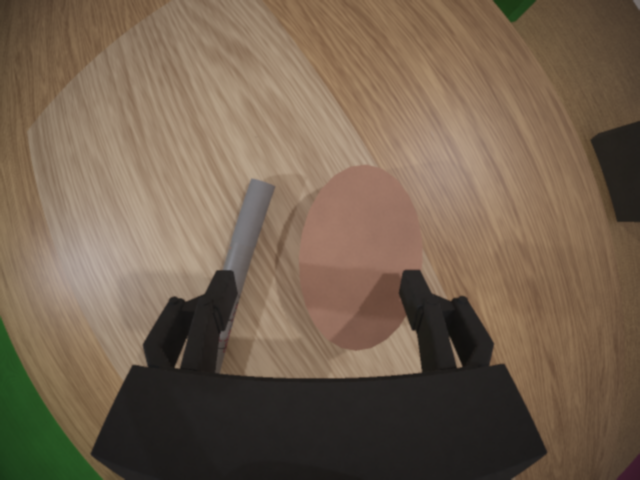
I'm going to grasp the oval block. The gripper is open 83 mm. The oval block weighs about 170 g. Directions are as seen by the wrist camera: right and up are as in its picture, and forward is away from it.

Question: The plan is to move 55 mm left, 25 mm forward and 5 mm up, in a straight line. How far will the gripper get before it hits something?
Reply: About 19 mm
